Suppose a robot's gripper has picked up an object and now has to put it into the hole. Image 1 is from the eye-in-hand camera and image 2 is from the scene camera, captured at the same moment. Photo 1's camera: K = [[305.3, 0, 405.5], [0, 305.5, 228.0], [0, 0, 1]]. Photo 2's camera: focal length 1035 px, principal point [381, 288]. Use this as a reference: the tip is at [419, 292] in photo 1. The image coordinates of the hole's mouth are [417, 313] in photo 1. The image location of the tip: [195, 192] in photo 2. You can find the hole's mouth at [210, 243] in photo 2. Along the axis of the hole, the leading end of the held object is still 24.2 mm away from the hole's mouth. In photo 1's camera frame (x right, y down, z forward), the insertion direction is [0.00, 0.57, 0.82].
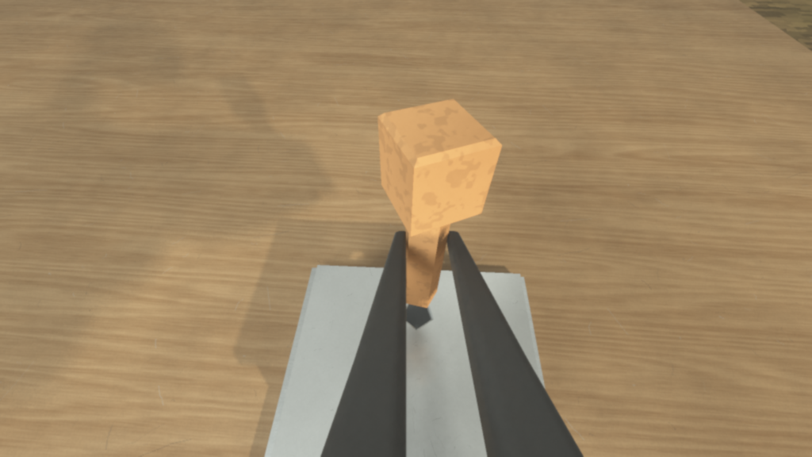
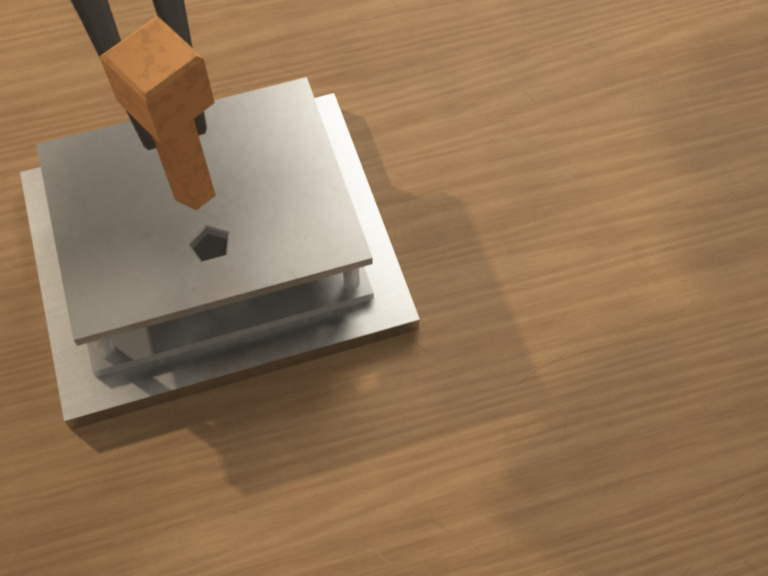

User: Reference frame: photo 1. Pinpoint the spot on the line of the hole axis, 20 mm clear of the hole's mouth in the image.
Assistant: [418, 292]
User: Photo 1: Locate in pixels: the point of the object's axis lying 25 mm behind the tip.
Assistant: [424, 247]
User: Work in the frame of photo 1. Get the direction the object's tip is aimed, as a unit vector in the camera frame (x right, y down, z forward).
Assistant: [-0.02, 0.64, 0.76]
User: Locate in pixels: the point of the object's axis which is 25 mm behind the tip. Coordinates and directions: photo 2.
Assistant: [179, 143]
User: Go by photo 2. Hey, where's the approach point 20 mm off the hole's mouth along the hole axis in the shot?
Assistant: [199, 205]
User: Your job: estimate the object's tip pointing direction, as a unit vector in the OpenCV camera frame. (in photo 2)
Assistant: [0.00, 0.41, 0.91]
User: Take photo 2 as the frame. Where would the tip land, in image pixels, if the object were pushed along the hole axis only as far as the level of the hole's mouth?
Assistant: [208, 239]
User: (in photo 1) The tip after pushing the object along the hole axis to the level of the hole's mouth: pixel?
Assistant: [417, 317]
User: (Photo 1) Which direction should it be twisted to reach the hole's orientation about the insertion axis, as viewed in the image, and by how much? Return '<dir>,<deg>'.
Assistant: clockwise,26
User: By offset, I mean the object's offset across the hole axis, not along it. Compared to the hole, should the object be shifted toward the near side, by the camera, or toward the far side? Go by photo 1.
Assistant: Toward the far side, 2 mm.
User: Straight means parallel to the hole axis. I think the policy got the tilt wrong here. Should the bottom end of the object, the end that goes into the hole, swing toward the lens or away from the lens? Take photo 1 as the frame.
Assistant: away
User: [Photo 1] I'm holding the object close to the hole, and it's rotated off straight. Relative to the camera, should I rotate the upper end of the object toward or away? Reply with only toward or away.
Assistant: toward
